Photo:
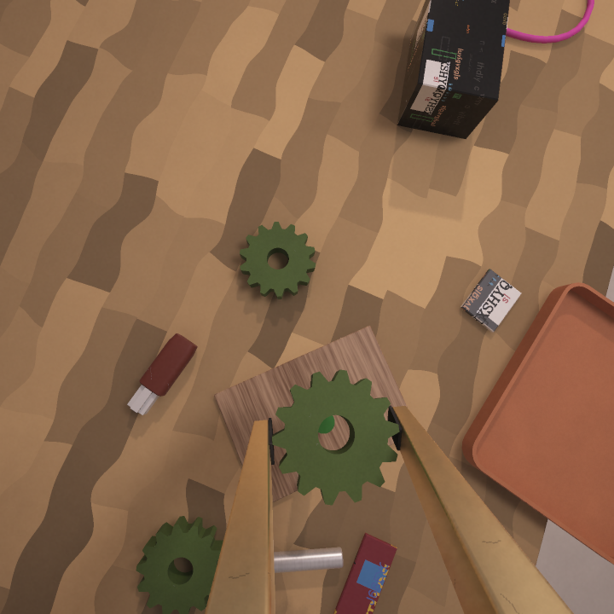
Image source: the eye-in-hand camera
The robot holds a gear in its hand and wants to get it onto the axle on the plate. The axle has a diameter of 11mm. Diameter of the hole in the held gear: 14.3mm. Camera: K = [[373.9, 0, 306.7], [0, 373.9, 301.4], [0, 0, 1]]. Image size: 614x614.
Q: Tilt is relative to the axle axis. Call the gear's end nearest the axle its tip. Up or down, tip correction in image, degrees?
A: Up 7.2°
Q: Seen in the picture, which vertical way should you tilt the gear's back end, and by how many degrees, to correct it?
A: Down, 7.2°
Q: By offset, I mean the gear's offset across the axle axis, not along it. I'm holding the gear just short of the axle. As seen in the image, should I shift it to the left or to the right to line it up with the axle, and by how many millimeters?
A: To the left, 0.8 mm
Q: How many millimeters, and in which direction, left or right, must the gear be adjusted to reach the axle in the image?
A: 0.8 mm, left
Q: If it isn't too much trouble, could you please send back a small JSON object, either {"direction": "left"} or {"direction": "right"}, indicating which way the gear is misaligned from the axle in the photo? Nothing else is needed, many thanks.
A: {"direction": "right"}
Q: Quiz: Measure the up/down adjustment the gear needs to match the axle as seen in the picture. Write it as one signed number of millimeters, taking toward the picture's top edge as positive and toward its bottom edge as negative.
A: -1.2 mm
